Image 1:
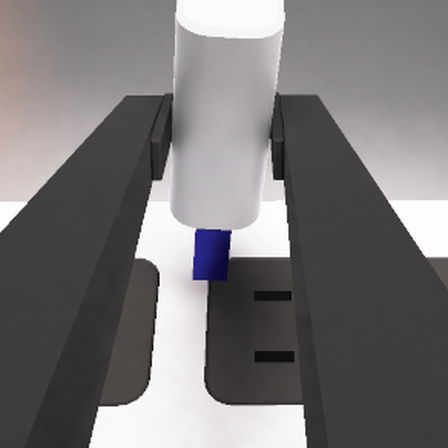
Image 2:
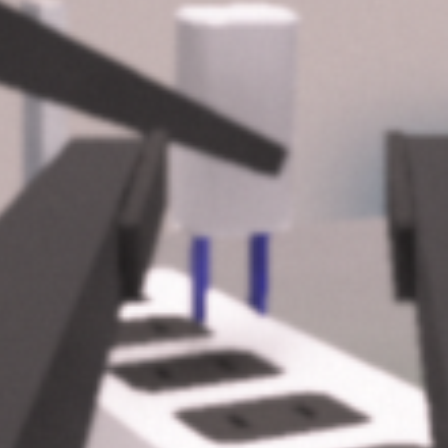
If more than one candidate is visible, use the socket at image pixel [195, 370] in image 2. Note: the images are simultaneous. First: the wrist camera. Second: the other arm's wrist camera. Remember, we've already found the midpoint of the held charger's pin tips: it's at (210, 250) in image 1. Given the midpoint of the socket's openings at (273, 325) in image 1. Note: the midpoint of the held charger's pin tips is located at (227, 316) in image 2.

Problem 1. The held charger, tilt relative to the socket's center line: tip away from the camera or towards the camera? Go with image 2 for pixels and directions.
away
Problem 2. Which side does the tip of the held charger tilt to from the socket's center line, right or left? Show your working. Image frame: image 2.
Tip at (227, 316)
50 mm back along its center line: (235, 67)
If it were straight, that would be at (225, 64)
The difference has a component of 10.2 px right
At about 5.13 px/mm, that's 10.2 / 5.13 = 2.0 mm
Its rear end leans asin(2.0 / 50) = 2° that way, so its tip points left
Final answer: left
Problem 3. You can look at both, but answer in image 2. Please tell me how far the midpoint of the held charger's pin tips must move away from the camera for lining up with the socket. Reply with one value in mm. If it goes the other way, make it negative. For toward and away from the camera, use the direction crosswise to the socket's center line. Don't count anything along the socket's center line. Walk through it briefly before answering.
Image 2: tip at (227, 316), socket at (195, 370)
Image 1: tip at (210, 250), socket at (273, 325)
Let g be the gap along the axis, d the offset away from image 2's camera, and s the offset to the right in image 2
s ≈ 6.4 mm
In image 2 it looks 10.1 mm out along the axis: 0.97 g + 0.26 d = 10.1
In image 1 it looks -12.3 mm across the axis (right is positive): -0.94 d + 0.35 s = -12.3
Solving: g = 6.3 mm, d = 15.5 mm
Final answer: -15.5
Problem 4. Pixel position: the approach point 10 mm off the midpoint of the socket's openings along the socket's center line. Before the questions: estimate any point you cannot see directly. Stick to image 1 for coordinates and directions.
(274, 291)
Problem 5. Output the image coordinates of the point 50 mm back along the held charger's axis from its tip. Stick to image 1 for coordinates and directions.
(227, 43)
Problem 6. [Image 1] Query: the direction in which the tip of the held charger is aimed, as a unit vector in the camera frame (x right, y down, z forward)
[-0.08, 0.80, 0.59]
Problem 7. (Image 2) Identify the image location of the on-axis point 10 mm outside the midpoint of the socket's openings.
(194, 317)
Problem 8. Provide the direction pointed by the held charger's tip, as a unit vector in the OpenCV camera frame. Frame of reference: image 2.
[-0.04, 0.99, 0.11]
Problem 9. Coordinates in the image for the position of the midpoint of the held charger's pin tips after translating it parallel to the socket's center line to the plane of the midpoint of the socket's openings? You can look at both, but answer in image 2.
(227, 348)
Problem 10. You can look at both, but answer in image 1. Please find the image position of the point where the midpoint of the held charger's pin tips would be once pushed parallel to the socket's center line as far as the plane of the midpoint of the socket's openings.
(211, 271)
